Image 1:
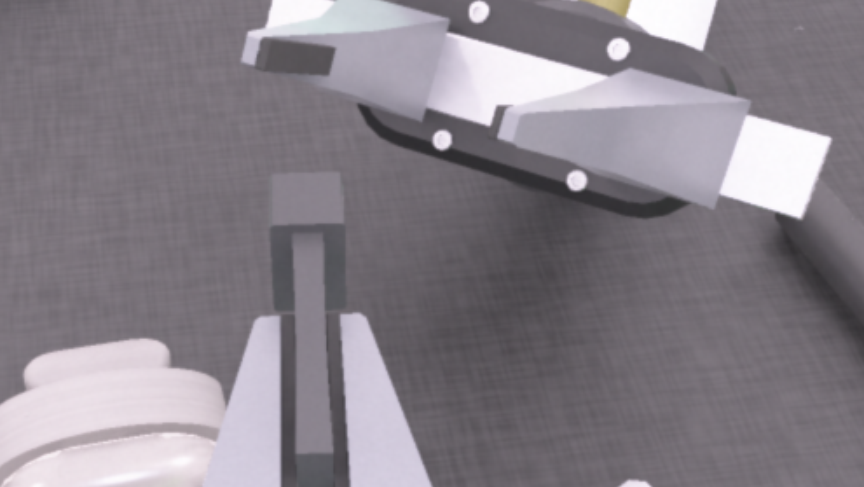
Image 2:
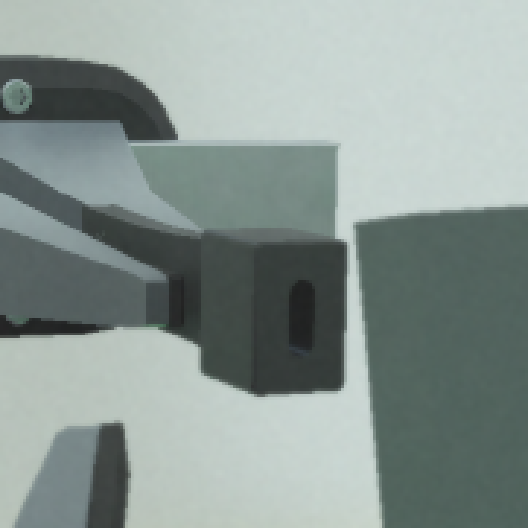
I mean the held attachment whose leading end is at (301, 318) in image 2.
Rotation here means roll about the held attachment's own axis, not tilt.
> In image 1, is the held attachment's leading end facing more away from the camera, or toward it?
Away
